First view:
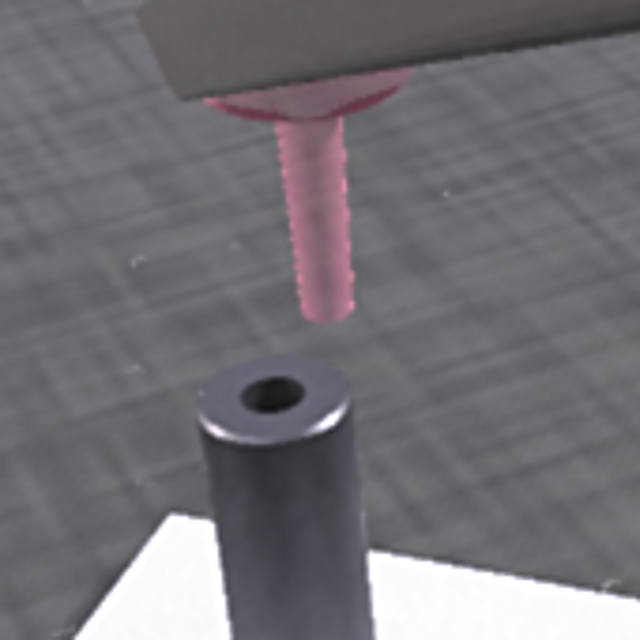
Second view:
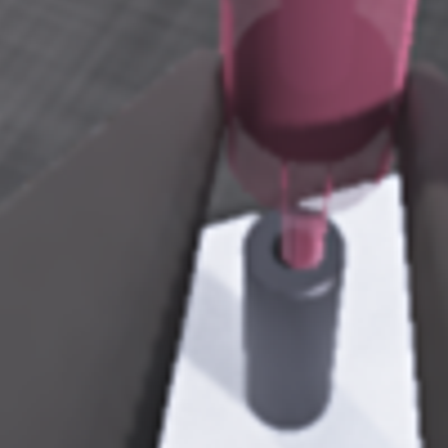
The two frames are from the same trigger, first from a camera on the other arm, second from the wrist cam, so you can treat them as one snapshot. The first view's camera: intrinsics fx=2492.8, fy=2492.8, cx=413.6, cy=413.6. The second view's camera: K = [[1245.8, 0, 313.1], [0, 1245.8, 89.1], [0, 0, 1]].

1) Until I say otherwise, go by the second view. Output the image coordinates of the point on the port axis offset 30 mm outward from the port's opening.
(299, 119)
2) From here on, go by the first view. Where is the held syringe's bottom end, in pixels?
(327, 309)
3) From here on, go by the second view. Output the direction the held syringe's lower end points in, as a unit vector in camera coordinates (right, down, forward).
[-0.04, 0.61, 0.79]
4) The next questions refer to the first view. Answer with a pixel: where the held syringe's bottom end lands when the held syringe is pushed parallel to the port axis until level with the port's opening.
(339, 418)
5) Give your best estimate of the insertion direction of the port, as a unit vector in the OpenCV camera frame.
[0.07, 0.82, 0.56]
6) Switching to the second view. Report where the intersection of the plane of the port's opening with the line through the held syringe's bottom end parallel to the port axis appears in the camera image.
(300, 299)
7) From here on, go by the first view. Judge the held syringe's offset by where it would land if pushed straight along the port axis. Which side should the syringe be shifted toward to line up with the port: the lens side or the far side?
the far side
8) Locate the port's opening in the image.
(272, 395)
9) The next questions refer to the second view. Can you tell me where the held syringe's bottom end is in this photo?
(302, 253)
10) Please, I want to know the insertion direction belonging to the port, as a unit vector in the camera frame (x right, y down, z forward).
[-0.03, 0.62, 0.79]
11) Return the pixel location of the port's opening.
(294, 248)
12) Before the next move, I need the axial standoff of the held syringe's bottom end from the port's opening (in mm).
11.9
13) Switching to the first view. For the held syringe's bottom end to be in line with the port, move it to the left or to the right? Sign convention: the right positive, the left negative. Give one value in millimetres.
-6.0
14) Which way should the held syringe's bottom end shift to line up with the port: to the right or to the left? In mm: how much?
6.0 mm left
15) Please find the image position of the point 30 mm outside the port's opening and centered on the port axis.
(236, 111)
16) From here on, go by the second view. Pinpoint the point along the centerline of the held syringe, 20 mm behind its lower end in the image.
(307, 165)
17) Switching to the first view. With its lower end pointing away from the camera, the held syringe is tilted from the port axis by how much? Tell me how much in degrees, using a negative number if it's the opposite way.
0
